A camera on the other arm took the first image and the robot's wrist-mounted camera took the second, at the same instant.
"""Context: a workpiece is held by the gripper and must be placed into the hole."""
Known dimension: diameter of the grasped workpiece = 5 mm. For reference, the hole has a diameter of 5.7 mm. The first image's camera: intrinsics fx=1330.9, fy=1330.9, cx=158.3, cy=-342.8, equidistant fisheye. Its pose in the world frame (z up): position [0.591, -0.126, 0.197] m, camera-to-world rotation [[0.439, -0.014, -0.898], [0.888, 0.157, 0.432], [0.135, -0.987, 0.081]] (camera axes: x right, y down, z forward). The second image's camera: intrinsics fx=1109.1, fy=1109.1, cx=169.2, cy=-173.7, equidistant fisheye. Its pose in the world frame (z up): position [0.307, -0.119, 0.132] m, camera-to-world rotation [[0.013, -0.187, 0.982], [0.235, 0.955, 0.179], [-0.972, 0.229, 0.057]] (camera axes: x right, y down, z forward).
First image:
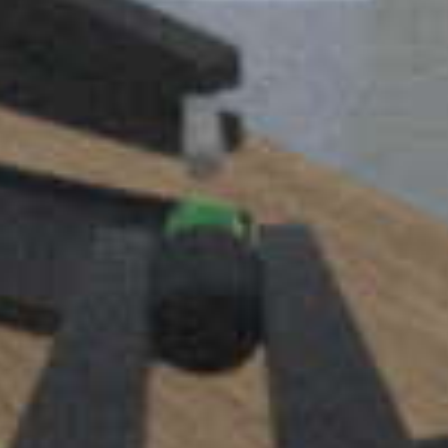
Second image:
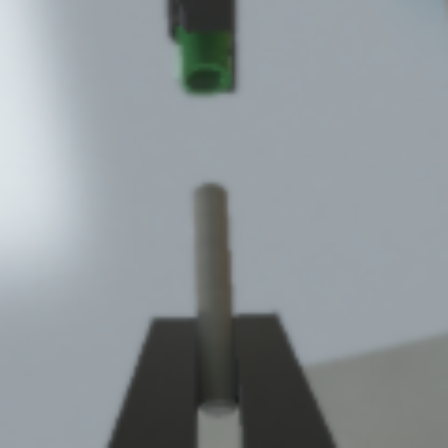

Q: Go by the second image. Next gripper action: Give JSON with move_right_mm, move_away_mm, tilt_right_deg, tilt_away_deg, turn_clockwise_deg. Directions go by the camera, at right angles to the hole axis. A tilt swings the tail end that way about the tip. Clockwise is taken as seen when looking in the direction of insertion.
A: {"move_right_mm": 0.1, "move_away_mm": 0.0, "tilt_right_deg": 0, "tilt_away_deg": 0, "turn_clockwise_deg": 0}
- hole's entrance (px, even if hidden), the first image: [204, 229]
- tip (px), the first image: [202, 165]
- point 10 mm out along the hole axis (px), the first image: [203, 196]
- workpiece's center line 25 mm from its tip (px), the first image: [201, 103]
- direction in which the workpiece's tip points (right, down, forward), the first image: [-0.02, 0.00, -1.00]
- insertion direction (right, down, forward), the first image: [-0.02, 0.00, -1.00]
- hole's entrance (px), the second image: [205, 80]
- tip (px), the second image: [209, 189]
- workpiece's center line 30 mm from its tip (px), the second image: [217, 380]
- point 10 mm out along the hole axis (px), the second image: [207, 132]
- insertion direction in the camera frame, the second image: [-0.01, -0.62, 0.79]
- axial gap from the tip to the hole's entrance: 20 mm
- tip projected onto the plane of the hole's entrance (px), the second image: [204, 80]
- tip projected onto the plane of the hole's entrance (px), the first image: [204, 229]
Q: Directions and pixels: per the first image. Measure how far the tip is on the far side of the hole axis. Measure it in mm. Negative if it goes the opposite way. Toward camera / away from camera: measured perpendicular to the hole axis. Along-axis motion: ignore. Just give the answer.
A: 0
